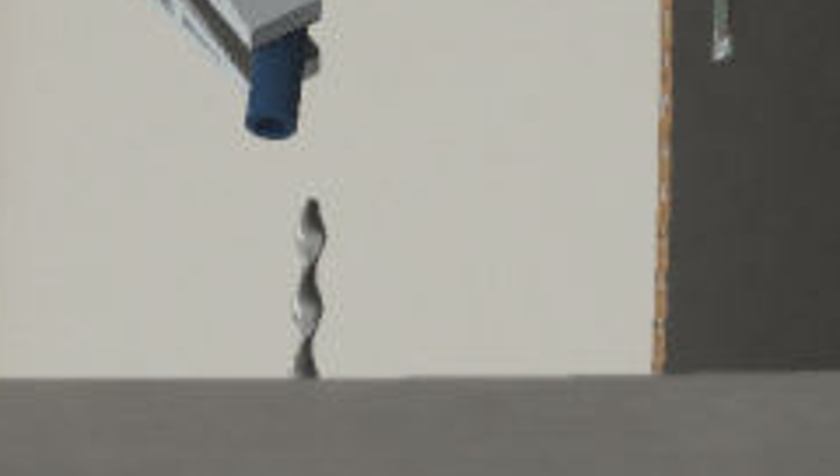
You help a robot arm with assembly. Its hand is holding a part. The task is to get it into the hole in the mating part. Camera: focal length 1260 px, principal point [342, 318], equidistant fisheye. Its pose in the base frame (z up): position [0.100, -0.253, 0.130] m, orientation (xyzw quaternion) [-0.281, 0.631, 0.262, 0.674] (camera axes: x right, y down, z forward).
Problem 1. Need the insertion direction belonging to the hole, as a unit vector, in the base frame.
[0.93, -0.37, -0.01]

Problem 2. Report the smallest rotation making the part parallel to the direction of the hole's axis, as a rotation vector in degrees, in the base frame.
[1, 2, 0]

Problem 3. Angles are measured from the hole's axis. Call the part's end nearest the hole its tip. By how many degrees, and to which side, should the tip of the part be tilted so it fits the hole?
2° to the right

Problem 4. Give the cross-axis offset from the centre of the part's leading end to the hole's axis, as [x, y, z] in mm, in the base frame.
[2.8, 6.8, 7.3]

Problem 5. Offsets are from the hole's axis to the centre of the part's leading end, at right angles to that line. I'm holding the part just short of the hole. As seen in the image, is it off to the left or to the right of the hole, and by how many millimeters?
To the right, 6.4 mm

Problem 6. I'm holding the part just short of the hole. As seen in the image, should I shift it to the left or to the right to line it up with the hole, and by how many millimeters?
To the left, 6.4 mm

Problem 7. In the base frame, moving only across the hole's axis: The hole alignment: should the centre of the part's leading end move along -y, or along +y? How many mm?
+y, 6.8 mm

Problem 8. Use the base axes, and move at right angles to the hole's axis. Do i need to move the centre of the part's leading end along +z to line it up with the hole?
Yes

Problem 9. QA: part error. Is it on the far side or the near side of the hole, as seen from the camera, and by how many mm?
Near side, 8.1 mm

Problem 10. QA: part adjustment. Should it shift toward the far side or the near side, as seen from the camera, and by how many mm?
Far side, 8.1 mm
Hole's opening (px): [271, 126]
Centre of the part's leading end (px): [312, 205]
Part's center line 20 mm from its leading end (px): [304, 356]
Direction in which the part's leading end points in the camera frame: [0.03, -0.92, 0.39]
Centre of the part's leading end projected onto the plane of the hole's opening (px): [322, 99]
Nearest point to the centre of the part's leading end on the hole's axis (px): [259, 229]
